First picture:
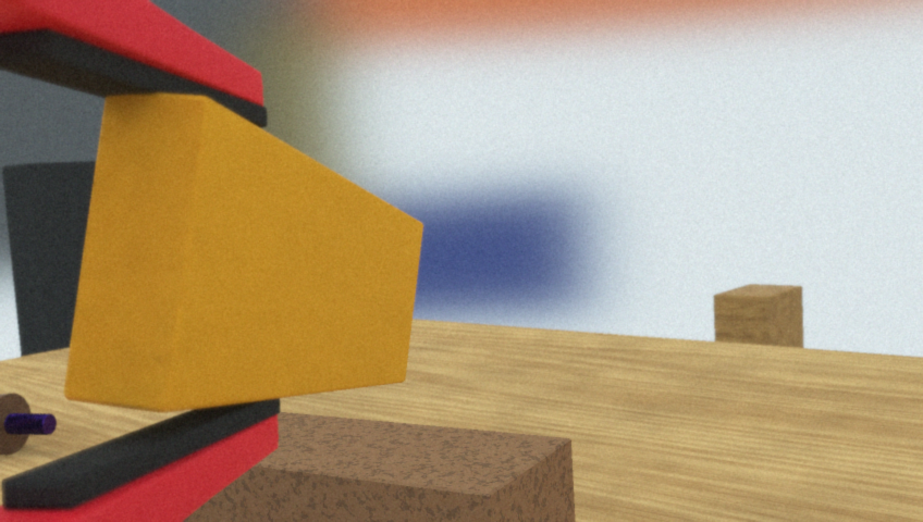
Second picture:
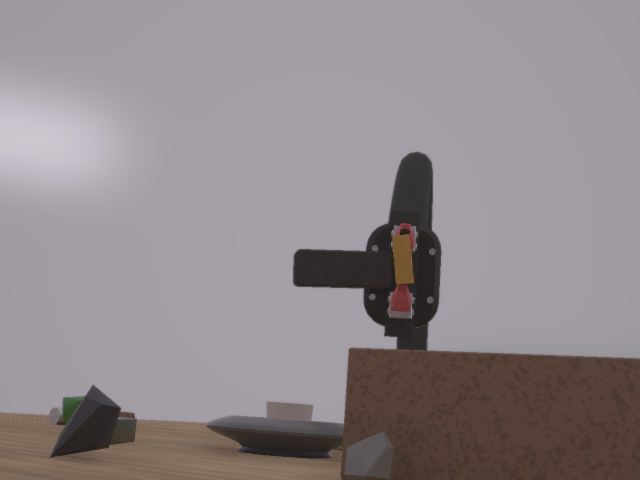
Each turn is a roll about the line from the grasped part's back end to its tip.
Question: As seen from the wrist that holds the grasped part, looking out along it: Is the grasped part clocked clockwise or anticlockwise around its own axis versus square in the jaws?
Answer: clockwise
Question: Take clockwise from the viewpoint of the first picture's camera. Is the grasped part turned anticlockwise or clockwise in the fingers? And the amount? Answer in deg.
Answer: clockwise, 8°
